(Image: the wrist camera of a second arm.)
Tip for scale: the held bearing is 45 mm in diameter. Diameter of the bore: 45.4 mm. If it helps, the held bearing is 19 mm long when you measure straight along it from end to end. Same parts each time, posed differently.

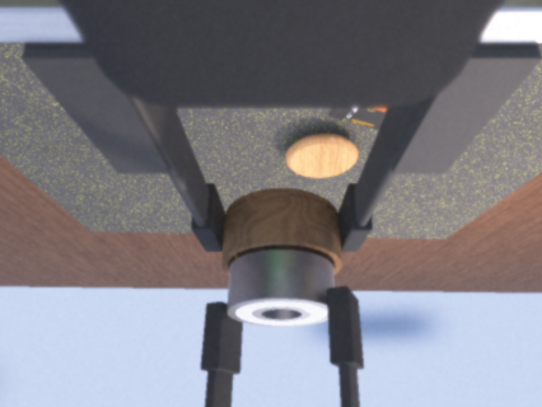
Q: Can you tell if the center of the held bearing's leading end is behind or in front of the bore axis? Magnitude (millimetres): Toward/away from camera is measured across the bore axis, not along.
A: behind, 0.1 mm
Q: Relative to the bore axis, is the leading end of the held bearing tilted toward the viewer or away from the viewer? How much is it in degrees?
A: 0°

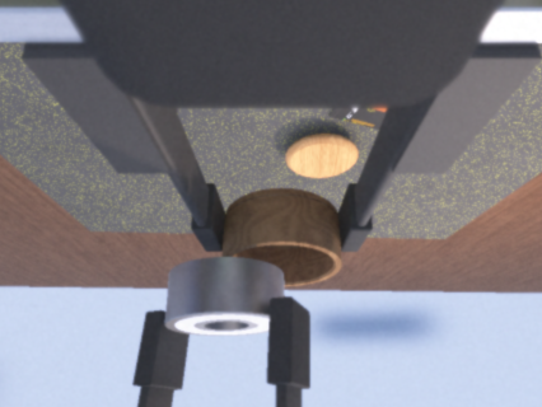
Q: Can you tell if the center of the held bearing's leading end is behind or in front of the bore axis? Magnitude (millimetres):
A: in front, 9.7 mm
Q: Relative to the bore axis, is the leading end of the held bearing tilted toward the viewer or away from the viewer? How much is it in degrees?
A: toward, 2°

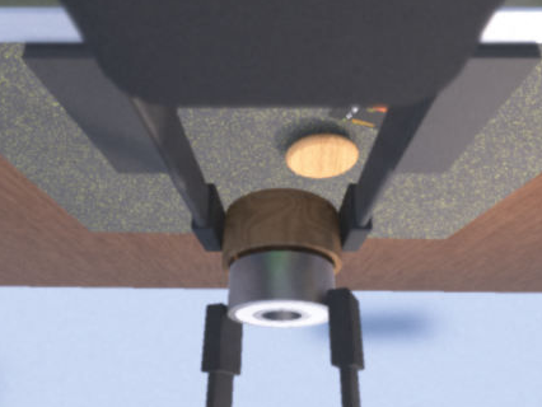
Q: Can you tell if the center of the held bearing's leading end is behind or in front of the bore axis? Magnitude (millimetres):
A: 0.0 mm
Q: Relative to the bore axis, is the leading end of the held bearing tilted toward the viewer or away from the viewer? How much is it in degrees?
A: 0°

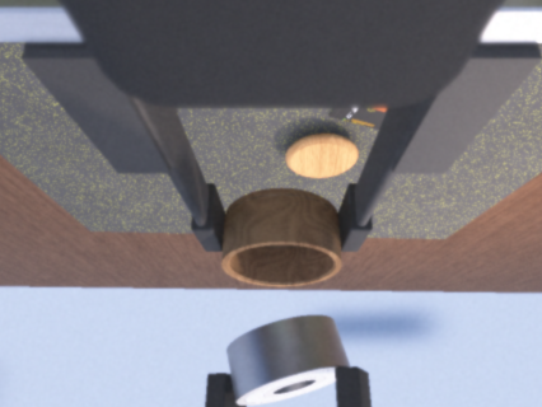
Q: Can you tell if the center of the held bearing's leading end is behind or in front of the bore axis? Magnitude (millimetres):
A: in front, 0.1 mm
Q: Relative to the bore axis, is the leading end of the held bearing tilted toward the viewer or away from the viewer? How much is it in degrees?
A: away, 6°

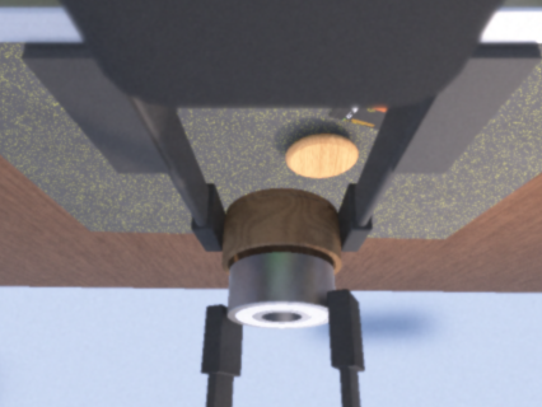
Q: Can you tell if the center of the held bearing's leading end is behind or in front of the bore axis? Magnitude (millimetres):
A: behind, 0.1 mm
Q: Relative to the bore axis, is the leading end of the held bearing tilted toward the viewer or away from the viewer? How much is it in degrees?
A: 0°

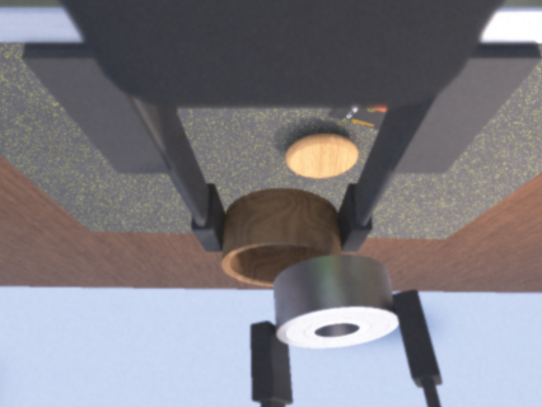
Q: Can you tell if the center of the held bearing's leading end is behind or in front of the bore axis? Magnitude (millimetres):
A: in front, 10.9 mm
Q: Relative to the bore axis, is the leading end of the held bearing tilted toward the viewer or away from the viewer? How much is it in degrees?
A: away, 6°

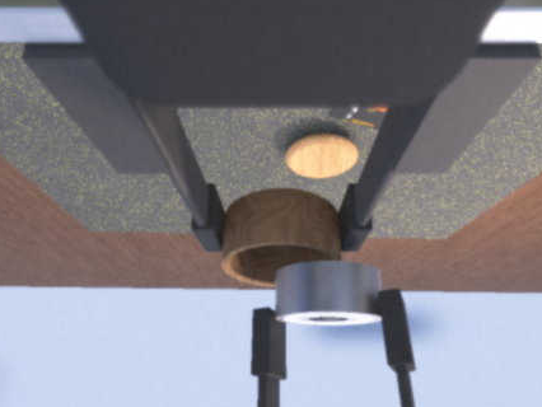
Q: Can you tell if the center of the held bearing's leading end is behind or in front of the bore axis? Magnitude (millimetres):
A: behind, 2.5 mm
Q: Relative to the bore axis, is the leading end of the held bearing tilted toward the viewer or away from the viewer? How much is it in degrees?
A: toward, 7°

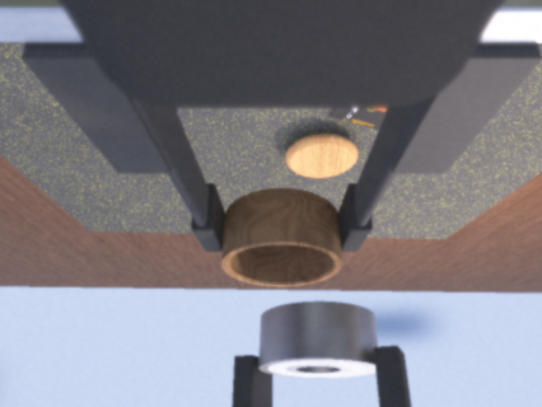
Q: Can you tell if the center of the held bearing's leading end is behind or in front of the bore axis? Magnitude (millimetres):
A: in front, 4.8 mm
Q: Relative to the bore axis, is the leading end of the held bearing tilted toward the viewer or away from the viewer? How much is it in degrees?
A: away, 2°
